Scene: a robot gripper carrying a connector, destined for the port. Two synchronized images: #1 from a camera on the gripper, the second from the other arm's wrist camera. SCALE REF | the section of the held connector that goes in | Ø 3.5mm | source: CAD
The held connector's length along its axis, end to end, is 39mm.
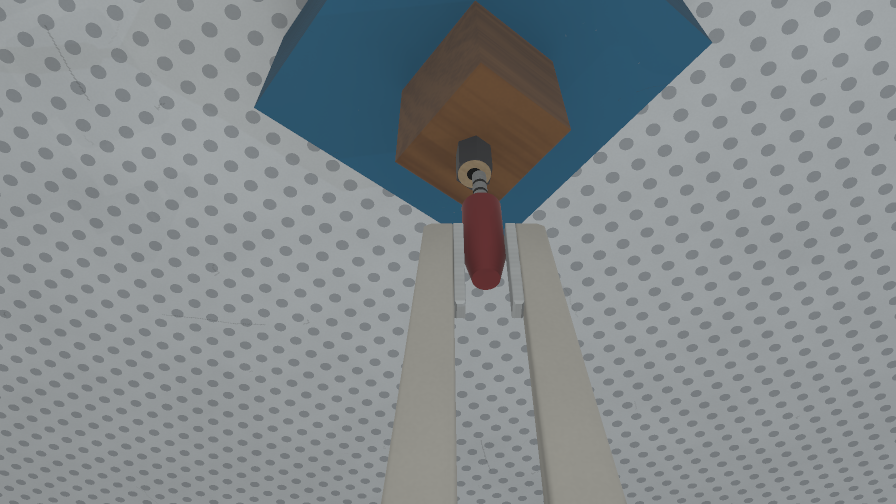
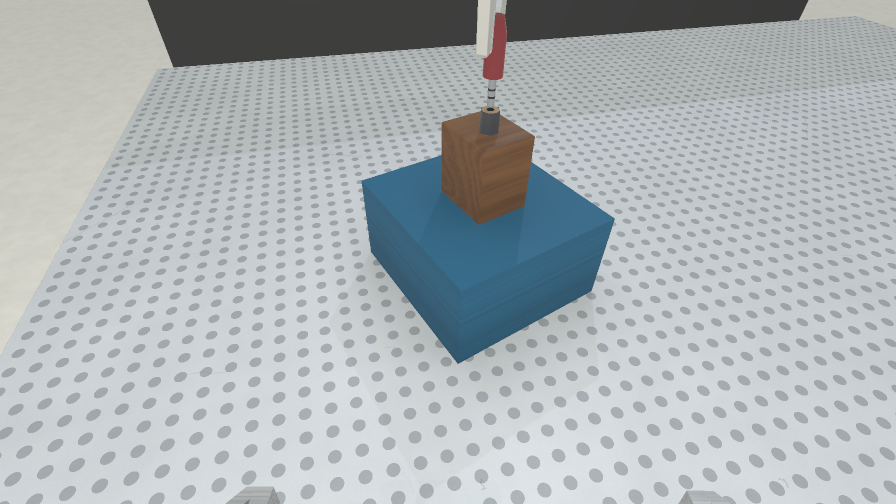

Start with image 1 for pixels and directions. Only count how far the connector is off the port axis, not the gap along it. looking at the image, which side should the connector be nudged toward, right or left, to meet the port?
left
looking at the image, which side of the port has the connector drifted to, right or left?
right
